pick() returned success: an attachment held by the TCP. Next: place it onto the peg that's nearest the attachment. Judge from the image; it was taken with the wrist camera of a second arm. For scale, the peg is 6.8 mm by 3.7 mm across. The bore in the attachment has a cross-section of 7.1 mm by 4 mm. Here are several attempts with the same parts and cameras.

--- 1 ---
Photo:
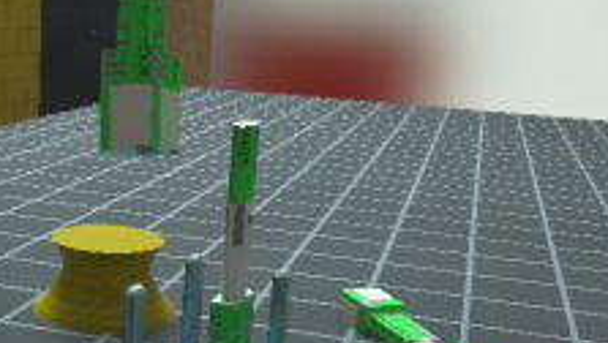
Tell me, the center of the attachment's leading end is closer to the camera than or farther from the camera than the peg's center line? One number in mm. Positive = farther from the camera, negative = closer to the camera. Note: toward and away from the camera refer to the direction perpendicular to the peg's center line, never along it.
-7.1
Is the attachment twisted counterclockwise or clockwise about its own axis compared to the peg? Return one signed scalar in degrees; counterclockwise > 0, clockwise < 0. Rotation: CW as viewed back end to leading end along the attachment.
1
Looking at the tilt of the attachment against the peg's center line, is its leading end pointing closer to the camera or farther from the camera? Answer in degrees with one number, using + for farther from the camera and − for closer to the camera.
-13
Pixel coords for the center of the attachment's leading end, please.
(139, 153)
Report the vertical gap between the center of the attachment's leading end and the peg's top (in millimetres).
31.1 mm

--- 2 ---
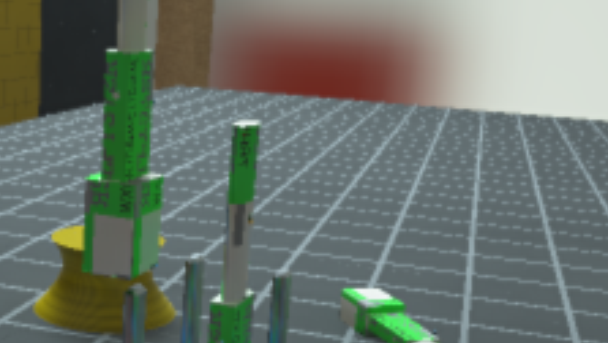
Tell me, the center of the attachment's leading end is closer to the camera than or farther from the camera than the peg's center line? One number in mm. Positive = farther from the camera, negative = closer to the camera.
-1.5
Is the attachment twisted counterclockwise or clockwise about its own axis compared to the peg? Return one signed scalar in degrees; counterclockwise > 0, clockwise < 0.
1
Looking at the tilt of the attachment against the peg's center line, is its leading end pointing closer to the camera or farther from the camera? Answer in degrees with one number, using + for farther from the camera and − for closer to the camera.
0
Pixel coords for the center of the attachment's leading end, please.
(120, 268)
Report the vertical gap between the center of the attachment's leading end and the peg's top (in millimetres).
4.7 mm
